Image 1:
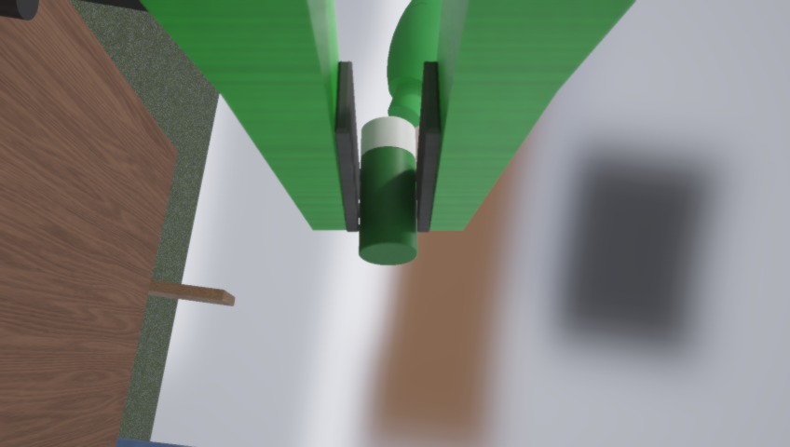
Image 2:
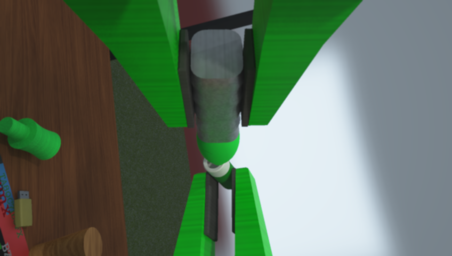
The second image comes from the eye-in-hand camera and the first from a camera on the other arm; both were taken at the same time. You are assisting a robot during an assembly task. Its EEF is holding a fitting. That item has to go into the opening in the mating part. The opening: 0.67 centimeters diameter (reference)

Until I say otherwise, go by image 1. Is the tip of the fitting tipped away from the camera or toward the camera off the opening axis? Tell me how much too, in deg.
0 deg
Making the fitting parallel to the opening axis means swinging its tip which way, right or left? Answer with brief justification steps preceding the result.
Tip at [404, 117]
20 mm back along its center line: [435, 35]
If it were straight, that would be at [402, 31]
The difference has a component of 32.2 px right
At about 5.19 px/mm, that's 32.2 / 5.19 = 6.2 mm
Its tail end leans asin(6.2 / 20) = 18° that way, so its tip points left
Answer: right
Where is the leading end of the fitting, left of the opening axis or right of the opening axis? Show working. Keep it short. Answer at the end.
Tip at [404, 117], opening at [388, 130]
Gap along the axis ≈ 2.6 mm
Pushed straight in, it lands at [404, 129]
Its miss has a component of 16.3 px right
Scale that way ≈ 5.62 px/mm
Offset = 16.3 / 5.62 = 2.9 mm
Answer: right
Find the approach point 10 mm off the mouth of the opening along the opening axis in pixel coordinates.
[388, 85]
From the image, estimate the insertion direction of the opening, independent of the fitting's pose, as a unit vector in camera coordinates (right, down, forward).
[0.00, 0.91, -0.42]
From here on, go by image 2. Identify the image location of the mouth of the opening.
[213, 160]
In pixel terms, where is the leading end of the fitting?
[218, 158]
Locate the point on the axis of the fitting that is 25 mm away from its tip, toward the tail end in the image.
[218, 128]
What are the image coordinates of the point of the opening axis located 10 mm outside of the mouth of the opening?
[205, 151]
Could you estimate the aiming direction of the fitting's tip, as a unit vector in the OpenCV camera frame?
[0.00, 0.47, 0.89]
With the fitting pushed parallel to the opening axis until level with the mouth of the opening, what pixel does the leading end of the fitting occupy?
[220, 160]
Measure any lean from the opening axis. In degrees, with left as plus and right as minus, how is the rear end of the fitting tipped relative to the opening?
-18°
